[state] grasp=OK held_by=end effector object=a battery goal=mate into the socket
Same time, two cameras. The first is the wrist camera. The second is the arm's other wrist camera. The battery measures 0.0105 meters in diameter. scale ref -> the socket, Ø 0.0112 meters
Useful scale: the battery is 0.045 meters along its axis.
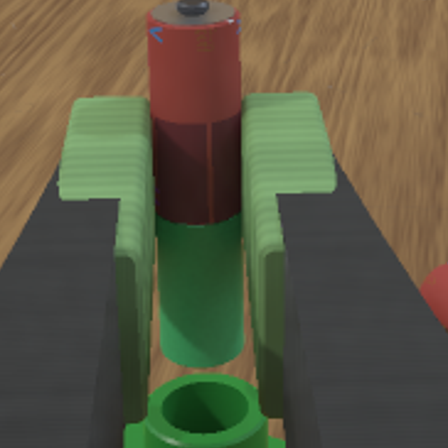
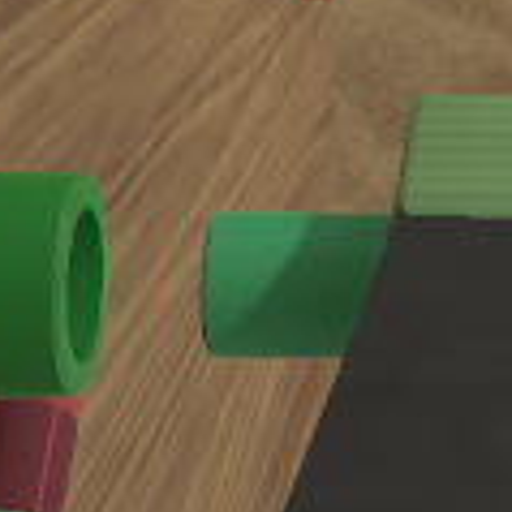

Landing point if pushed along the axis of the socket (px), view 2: (85, 283)
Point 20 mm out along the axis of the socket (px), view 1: (201, 270)
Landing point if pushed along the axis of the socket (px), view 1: (204, 407)
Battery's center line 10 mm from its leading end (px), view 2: (349, 284)
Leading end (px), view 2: (211, 284)
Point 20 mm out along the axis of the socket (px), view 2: (362, 286)
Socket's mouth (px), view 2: (85, 284)
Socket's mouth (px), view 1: (205, 406)
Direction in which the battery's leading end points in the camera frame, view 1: [0.01, 0.93, 0.37]
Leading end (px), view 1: (202, 346)
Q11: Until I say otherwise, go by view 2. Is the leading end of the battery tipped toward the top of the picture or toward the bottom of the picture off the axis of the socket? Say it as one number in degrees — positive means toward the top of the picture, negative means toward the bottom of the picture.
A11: 0
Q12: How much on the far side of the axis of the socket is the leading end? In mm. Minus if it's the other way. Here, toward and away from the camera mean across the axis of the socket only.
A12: -0.1
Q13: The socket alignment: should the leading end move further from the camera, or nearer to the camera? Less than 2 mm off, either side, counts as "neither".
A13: neither
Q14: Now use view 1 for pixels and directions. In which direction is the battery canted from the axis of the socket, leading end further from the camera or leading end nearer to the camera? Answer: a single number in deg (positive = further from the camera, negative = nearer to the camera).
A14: 0
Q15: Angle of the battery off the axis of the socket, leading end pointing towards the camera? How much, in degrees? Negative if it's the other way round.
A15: 0
